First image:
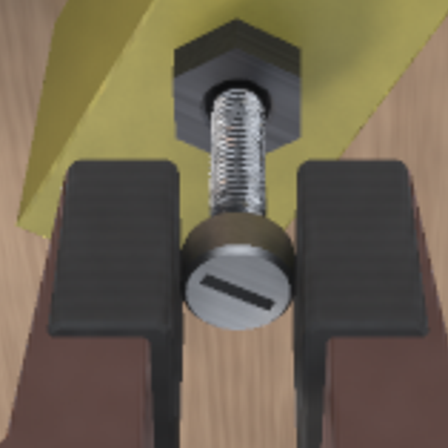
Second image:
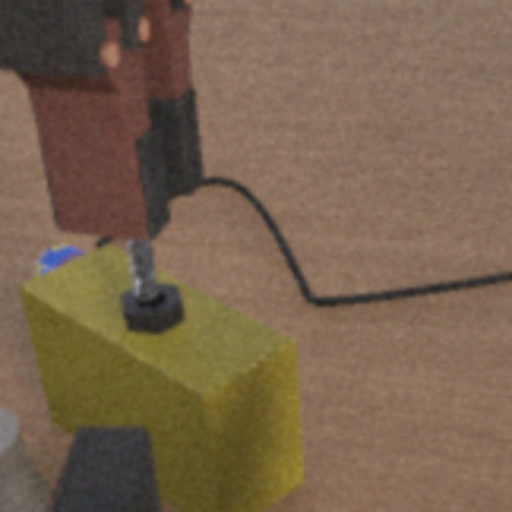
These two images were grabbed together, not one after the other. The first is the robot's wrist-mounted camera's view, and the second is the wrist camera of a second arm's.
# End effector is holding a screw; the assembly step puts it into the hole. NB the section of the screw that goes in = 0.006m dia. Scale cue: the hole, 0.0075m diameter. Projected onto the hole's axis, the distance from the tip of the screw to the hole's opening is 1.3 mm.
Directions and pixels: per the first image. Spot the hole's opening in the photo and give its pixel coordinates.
(237,108)

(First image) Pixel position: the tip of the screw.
(238,108)

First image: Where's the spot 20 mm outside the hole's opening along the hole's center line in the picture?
(234,225)

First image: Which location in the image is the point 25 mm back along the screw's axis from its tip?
(238,259)

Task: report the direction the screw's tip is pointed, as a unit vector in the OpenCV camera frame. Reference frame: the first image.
[0.00, -0.63, 0.78]

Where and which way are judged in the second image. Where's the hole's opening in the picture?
(151,298)

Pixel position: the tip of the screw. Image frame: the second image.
(146,293)

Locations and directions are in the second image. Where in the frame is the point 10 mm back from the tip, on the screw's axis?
(141,257)

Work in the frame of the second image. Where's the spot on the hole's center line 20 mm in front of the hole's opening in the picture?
(139,225)

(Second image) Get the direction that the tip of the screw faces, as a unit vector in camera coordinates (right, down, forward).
[0.02, 0.79, 0.61]

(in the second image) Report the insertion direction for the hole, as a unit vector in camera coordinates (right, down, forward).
[0.02, 0.78, 0.63]

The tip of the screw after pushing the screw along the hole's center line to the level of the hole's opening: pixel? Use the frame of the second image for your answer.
(147,297)

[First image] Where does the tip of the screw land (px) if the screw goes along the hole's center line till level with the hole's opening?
(238,102)

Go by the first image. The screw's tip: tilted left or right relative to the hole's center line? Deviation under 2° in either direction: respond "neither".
neither

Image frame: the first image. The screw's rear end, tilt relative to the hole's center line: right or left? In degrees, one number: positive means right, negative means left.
1

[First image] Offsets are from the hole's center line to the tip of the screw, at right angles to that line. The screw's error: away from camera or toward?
Toward the camera.

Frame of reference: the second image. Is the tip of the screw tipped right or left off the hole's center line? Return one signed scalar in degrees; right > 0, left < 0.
0
